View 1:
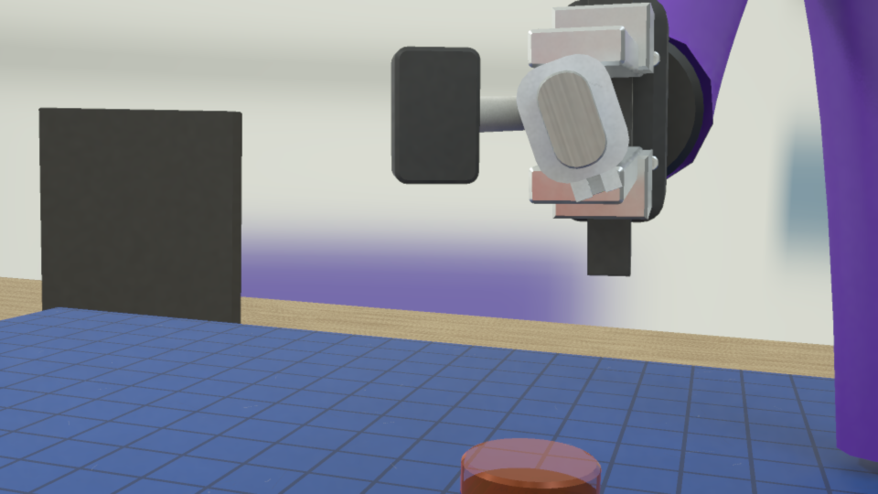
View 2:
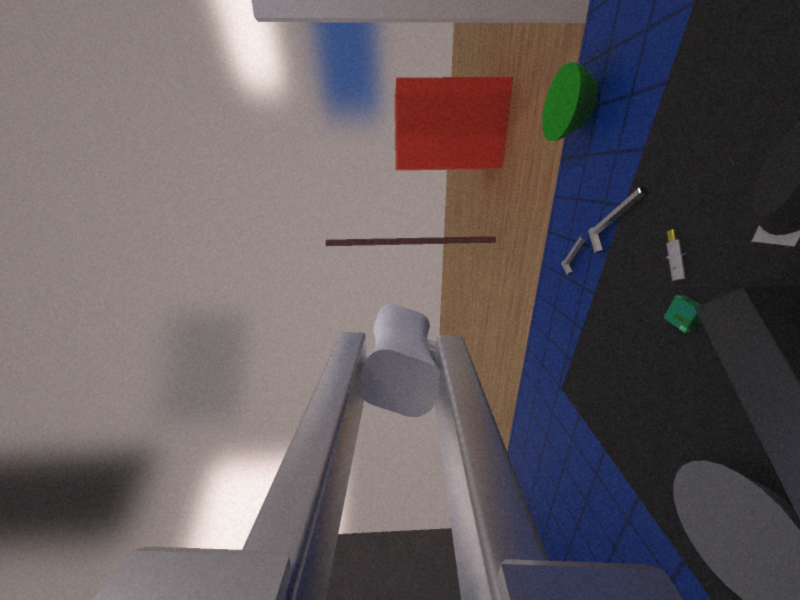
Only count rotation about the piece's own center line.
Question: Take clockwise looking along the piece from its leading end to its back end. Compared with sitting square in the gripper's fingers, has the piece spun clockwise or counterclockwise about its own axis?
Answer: counterclockwise

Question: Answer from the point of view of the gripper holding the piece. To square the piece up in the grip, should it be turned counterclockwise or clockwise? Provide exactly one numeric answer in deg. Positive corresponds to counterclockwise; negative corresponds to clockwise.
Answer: 19

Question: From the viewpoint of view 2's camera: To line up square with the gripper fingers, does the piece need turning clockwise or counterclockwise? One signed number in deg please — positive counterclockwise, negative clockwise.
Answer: 19

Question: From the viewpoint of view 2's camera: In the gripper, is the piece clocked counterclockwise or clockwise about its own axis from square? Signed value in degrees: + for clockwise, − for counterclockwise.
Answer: 19
